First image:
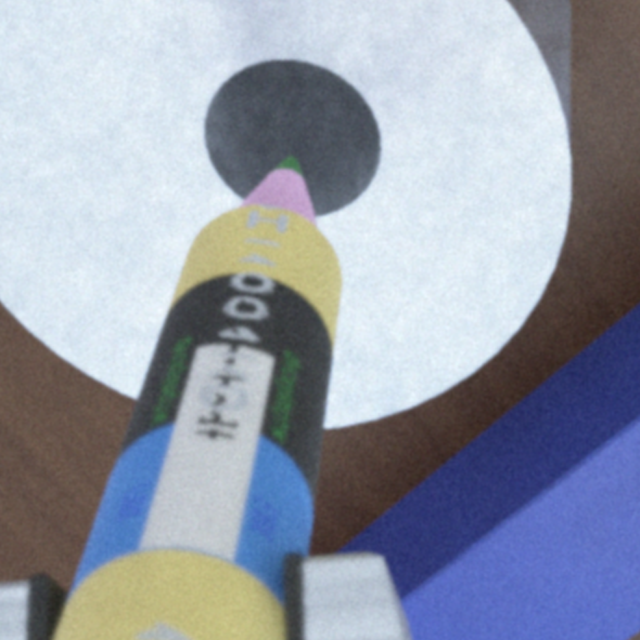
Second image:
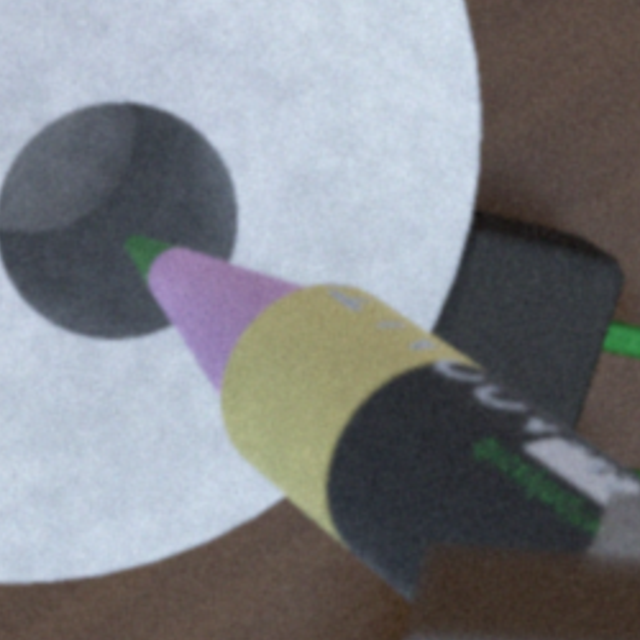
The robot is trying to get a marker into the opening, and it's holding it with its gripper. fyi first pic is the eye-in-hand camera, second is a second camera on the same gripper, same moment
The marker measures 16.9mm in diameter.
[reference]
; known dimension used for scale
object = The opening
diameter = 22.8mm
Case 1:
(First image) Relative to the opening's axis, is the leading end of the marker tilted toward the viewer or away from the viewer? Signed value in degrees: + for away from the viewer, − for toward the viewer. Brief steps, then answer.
If it were straight, the marker would be seen about 31° from end-on
It's seen about 21° from end-on
Its tail end leans 31 - 21 = 10° toward the viewer, so its leading end points away from the viewer
So: 10
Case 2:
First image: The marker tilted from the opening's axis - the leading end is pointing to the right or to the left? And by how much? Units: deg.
0 deg
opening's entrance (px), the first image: [292, 141]
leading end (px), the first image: [290, 163]
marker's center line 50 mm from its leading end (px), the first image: [248, 343]
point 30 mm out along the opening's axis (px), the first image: [258, 273]
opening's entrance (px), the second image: [119, 223]
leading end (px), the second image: [134, 243]
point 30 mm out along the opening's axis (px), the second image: [213, 321]
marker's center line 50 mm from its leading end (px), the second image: [412, 456]
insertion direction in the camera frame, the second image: [-0.46, -0.40, 0.79]
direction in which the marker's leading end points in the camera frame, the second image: [-0.59, -0.43, 0.68]
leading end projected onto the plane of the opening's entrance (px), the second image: [119, 228]
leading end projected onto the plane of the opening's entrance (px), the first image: [296, 142]
